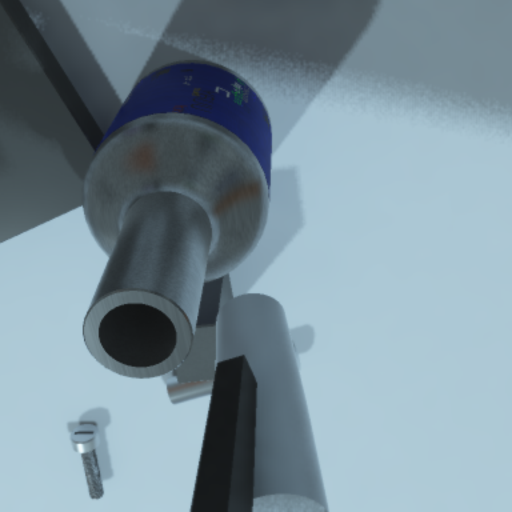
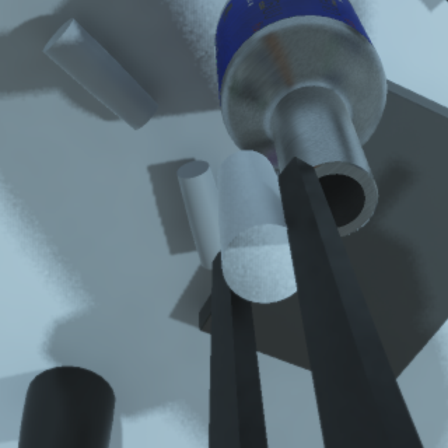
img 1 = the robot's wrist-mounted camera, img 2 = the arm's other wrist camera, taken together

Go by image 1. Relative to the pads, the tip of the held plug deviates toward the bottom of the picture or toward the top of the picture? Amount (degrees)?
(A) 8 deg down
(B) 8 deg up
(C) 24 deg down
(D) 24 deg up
B
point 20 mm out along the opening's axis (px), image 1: x=118, y=402
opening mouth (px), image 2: x=332, y=201
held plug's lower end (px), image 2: x=245, y=177
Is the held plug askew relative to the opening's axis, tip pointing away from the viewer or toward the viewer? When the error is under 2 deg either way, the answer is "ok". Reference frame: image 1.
toward
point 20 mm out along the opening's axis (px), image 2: x=346, y=247
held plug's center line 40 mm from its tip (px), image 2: x=263, y=253
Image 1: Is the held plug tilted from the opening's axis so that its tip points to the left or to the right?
left
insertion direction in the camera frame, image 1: [-0.01, -0.43, 0.90]
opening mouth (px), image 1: x=137, y=335
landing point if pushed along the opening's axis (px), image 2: x=243, y=158
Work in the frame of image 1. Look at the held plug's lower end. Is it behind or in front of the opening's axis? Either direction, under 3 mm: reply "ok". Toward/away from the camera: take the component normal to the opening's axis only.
in front
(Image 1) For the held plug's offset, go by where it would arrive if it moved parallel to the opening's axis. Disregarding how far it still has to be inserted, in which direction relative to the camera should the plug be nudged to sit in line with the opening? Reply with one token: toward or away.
away
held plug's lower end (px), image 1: x=251, y=320
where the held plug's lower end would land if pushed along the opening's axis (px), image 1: x=253, y=294
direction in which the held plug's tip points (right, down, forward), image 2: [0.00, -0.43, 0.90]
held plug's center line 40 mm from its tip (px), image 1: x=271, y=504
